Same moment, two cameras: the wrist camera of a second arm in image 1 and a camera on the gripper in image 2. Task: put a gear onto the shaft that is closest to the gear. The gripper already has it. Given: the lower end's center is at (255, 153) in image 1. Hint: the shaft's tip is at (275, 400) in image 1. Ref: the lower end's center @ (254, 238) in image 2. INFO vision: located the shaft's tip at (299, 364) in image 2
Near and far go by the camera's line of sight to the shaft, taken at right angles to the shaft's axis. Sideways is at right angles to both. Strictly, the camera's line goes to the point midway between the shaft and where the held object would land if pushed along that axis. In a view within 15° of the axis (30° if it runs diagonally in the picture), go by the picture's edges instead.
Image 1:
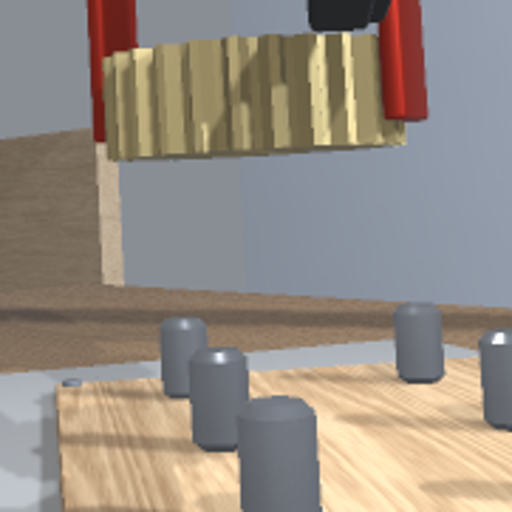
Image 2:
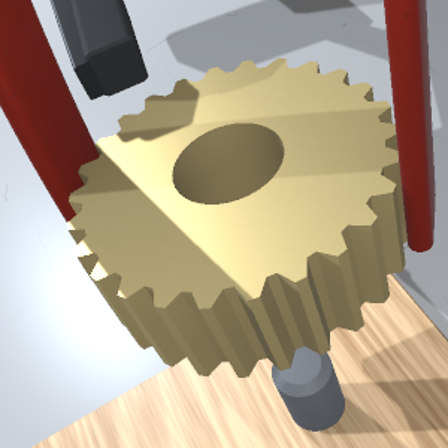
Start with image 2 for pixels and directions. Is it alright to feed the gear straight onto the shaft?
Yes. It's lined up and straight, so push it straight on.

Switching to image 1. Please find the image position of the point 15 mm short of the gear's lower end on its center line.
(249, 67)

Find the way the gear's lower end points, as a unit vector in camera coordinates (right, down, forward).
[0.05, 1.00, -0.08]

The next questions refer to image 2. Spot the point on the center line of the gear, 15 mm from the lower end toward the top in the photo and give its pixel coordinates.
(231, 173)

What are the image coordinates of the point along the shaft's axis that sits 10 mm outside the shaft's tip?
(289, 340)

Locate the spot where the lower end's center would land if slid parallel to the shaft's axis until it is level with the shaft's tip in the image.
(304, 365)

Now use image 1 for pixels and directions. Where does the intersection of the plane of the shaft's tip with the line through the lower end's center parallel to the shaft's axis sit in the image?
(269, 400)

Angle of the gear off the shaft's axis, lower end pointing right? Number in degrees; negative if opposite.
0.0
